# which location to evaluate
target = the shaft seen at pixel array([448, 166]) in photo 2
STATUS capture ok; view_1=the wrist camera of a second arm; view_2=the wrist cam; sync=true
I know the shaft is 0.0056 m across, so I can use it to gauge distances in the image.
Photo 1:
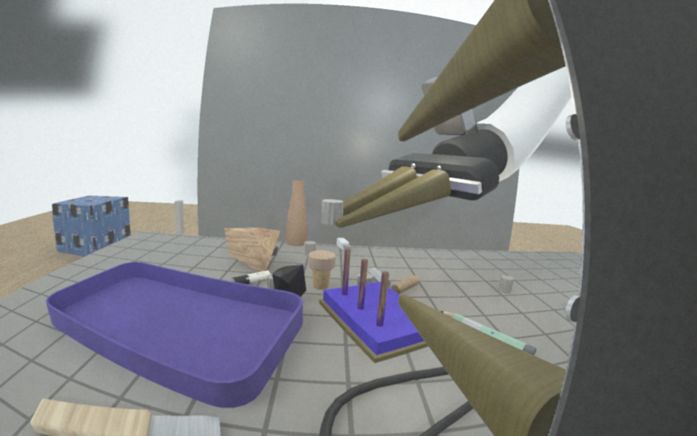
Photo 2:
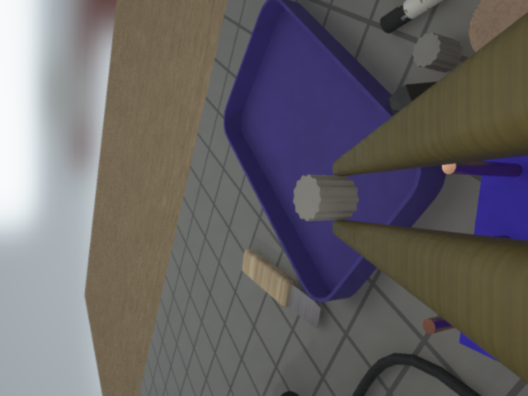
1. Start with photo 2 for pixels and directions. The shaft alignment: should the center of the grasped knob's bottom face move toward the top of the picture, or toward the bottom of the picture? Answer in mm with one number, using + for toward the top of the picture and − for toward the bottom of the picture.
12.7

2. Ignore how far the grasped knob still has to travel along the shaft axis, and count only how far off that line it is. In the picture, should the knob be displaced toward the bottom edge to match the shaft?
No

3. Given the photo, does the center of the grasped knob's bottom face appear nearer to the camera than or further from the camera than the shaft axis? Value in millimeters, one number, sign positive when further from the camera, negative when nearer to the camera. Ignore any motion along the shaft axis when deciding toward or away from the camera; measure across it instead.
24.8

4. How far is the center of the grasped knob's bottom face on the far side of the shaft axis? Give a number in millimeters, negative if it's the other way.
24.8

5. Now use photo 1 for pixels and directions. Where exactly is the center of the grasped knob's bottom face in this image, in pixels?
[331, 222]

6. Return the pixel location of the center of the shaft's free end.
[347, 249]

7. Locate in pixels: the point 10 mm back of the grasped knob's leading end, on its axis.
[332, 210]

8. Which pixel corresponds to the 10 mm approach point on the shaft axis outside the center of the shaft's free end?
[348, 238]

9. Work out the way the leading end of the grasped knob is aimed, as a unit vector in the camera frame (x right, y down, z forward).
[-0.06, 0.98, 0.19]

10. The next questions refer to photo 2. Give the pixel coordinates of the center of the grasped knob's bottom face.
[343, 197]

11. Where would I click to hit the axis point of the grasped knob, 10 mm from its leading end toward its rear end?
[322, 197]

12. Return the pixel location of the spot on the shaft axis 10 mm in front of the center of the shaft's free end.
[430, 165]

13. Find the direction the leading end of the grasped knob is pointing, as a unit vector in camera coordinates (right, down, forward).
[0.86, 0.00, 0.51]

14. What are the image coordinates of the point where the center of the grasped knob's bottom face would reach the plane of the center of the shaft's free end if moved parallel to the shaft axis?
[394, 197]

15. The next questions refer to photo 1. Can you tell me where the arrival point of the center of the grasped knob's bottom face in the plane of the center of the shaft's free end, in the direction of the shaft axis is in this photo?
[329, 256]
